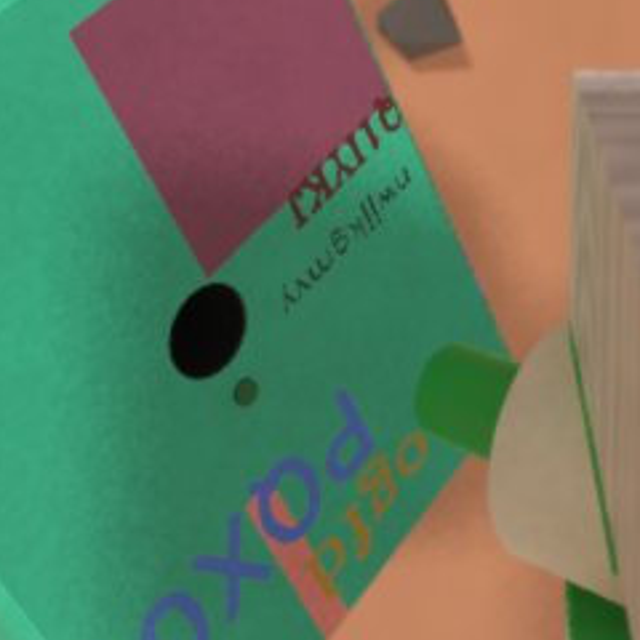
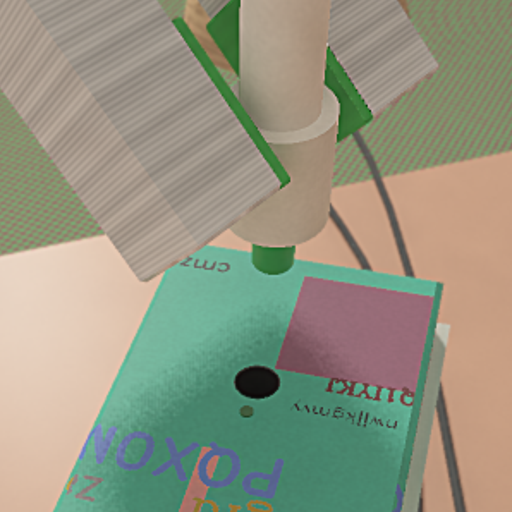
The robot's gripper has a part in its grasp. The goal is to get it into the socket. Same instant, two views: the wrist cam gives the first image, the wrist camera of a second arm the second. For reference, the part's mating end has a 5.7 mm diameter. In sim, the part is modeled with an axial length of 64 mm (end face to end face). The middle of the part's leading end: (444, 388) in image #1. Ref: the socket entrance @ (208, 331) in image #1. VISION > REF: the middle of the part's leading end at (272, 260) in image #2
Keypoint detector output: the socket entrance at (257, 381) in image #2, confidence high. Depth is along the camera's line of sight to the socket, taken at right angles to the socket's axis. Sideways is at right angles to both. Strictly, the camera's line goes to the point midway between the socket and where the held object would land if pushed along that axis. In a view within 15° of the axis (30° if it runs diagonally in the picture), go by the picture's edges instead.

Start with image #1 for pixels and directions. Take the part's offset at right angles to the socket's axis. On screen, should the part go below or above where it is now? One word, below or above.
below
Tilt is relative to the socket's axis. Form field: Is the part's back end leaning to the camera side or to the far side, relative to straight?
The back end leans 4° to the far side.
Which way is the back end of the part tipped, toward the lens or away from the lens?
Away from the lens
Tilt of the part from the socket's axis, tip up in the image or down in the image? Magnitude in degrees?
0 degrees
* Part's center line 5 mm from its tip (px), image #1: (510, 414)
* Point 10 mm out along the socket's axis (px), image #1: (301, 369)
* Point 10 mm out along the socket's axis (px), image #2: (257, 332)
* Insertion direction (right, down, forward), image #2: [0.01, 0.68, 0.74]
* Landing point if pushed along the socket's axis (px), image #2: (270, 376)
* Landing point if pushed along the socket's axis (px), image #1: (216, 299)
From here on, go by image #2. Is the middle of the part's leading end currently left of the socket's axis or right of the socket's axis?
Right
